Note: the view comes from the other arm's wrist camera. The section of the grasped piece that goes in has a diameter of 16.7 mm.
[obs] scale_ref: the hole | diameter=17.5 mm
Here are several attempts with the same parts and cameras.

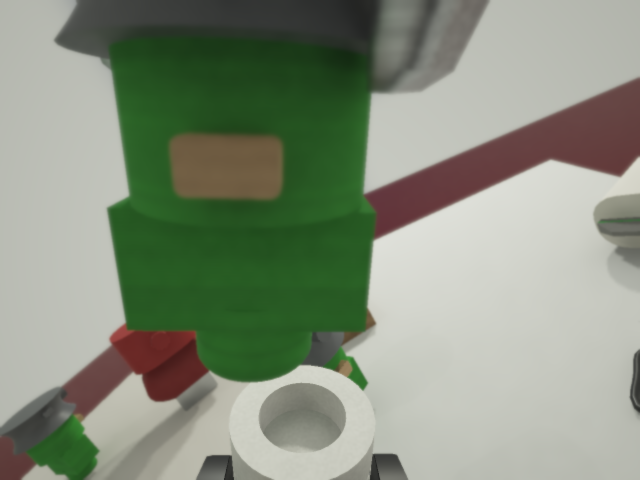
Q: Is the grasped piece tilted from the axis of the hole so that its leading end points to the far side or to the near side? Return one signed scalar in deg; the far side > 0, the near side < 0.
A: -2
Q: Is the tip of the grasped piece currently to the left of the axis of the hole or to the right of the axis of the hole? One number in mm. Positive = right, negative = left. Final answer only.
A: -7.8

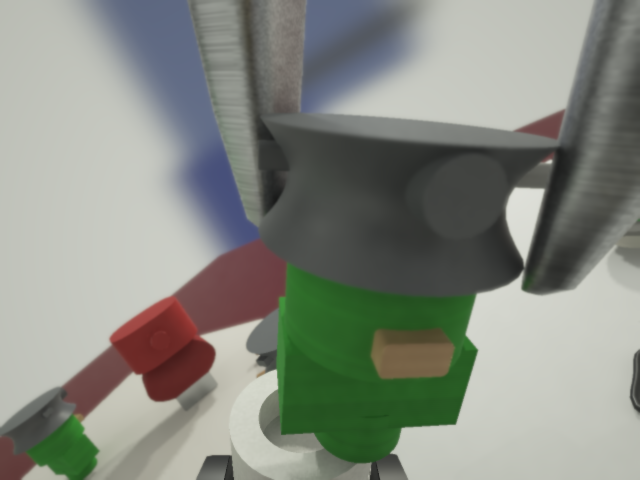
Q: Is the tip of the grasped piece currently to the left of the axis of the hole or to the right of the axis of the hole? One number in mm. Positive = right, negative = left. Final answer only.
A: 10.1

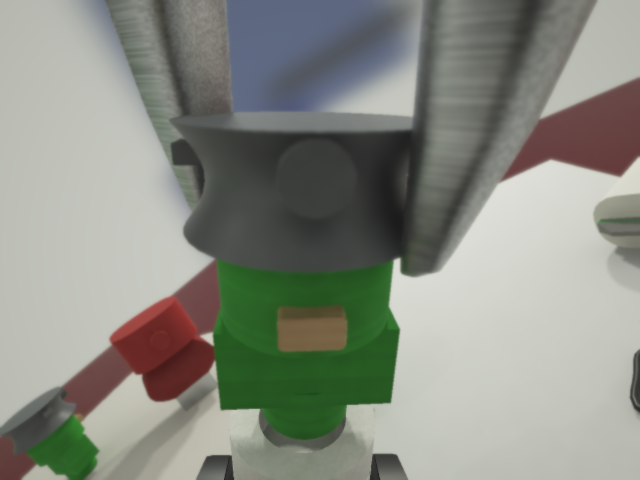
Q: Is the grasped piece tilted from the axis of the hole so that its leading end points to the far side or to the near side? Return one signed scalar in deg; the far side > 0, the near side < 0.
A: 0
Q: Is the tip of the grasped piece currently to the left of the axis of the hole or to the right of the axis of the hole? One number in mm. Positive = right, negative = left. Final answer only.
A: 0.4
